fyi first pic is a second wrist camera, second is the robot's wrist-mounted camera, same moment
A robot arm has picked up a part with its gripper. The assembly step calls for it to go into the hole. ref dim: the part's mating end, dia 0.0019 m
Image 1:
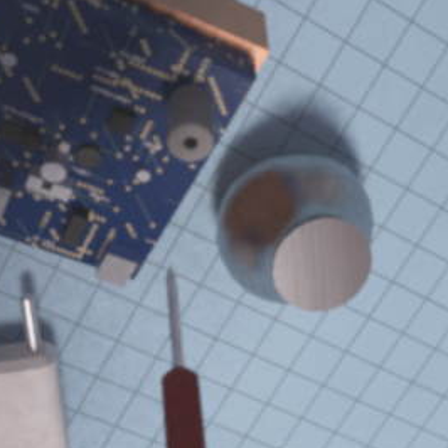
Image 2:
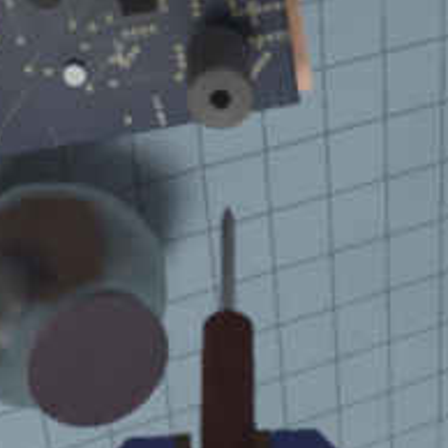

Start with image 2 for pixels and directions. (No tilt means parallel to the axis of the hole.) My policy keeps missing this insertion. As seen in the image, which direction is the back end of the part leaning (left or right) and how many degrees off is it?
Left, 2 degrees
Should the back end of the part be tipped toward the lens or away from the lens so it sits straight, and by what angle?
Toward the lens, 8°
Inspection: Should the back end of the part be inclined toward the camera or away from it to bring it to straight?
The back end should be inclined 8° toward the camera.
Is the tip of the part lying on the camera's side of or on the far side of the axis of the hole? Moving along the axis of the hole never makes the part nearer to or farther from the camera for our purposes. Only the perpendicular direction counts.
camera's side
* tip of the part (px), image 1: (170, 265)
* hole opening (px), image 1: (190, 143)
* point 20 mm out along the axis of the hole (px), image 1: (189, 204)
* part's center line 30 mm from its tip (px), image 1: (183, 423)
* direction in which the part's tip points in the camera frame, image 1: [-0.08, -0.73, 0.68]
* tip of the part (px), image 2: (228, 206)
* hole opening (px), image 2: (220, 99)
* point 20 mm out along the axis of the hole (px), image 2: (225, 162)
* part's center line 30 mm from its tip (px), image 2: (227, 376)
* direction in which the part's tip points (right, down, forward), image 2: [-0.01, -0.74, 0.68]
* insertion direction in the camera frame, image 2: [-0.05, -0.63, 0.78]
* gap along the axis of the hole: 39 mm
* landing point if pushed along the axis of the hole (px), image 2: (219, 77)
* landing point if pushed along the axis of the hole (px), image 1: (176, 136)
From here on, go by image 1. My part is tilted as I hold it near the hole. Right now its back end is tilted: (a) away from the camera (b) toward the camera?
a
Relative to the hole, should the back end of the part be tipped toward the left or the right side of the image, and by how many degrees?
Toward the left side, 6 degrees
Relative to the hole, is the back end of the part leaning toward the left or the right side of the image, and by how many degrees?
Toward the right side, 6 degrees
